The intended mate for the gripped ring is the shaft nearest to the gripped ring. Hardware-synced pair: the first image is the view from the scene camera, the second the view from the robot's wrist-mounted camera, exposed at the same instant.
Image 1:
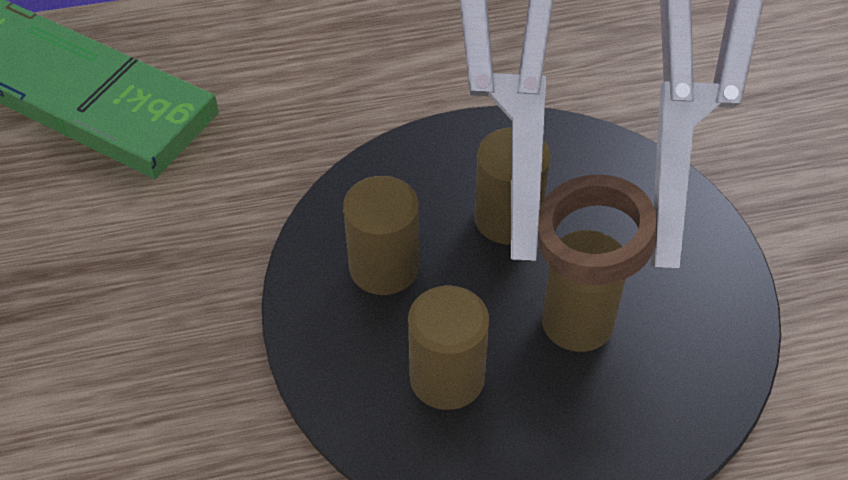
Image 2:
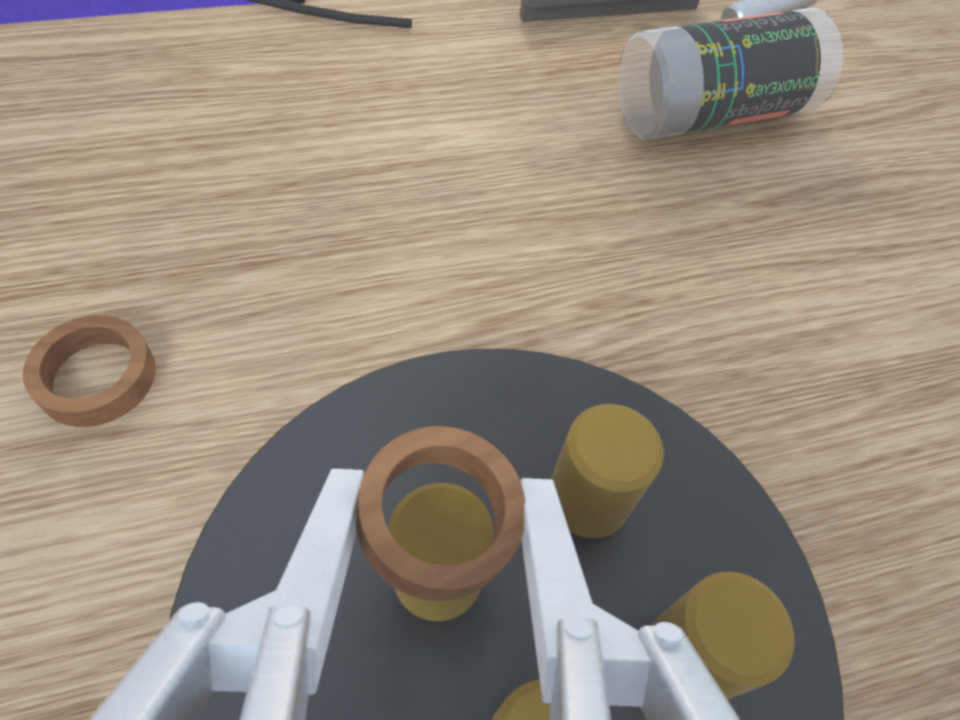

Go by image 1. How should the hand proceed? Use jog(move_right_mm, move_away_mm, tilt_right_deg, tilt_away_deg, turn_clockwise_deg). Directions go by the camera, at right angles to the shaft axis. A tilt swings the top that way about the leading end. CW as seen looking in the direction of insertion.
jog(-1.0, -0.9, 8, 1, 0)
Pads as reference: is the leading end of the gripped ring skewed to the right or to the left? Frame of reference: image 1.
right
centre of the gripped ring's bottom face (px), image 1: [596, 238]
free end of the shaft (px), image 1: [590, 257]
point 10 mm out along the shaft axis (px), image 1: [593, 239]
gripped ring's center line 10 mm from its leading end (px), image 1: [596, 219]
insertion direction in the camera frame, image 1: [0.00, 0.60, 0.80]
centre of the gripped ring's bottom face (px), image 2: [437, 518]
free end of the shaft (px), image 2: [441, 529]
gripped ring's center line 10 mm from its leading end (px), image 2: [444, 503]
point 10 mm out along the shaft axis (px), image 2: [442, 514]
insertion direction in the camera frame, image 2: [-0.07, 0.54, 0.84]
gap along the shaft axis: 9 mm
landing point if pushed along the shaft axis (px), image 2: [436, 532]
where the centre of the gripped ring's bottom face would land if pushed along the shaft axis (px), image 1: [593, 255]
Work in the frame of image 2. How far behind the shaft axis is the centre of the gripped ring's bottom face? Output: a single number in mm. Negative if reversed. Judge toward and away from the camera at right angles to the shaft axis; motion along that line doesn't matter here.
-1
